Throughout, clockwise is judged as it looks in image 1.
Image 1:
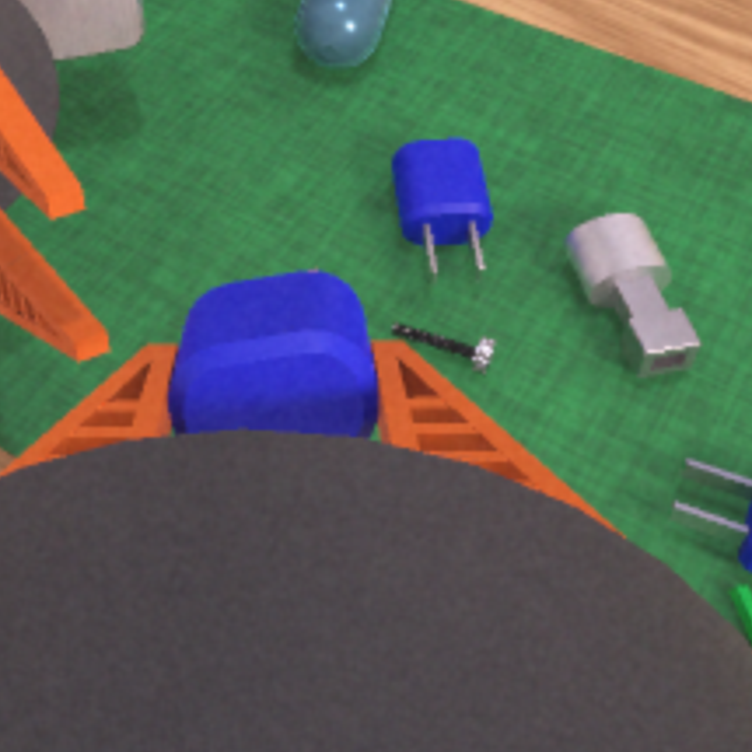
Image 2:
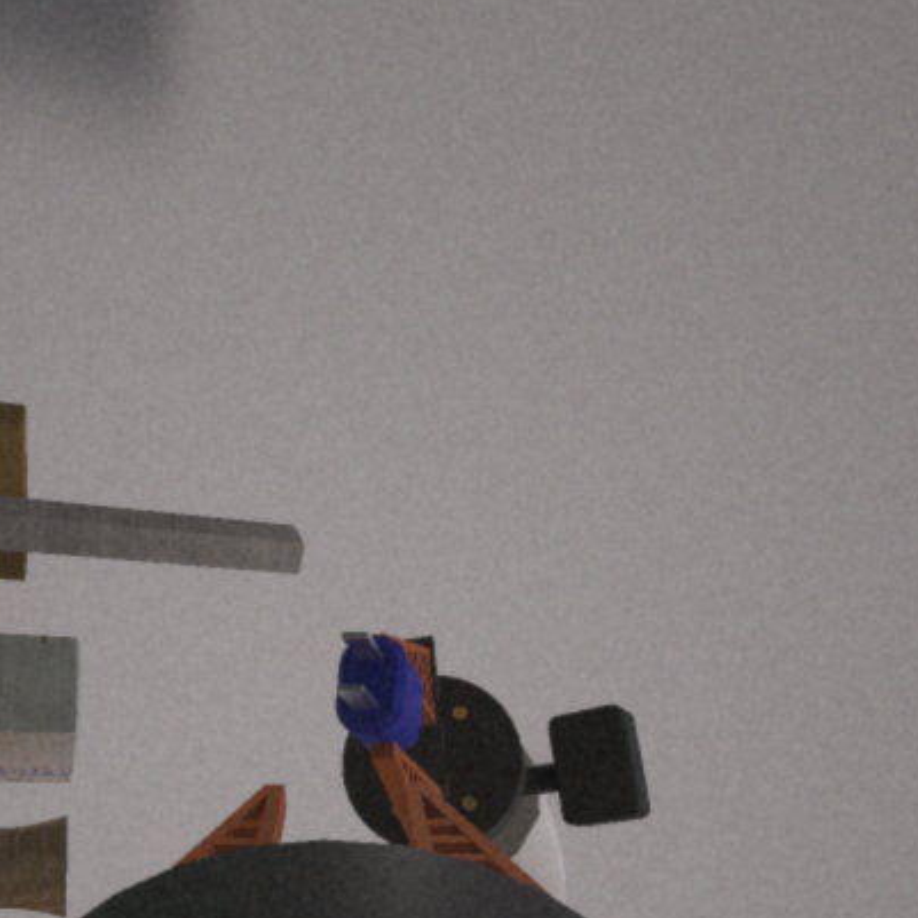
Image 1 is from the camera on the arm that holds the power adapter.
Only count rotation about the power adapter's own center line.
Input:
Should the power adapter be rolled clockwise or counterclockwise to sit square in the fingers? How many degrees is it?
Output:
9 degrees clockwise
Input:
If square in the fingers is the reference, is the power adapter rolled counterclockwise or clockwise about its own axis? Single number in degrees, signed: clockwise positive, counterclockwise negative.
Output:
-9
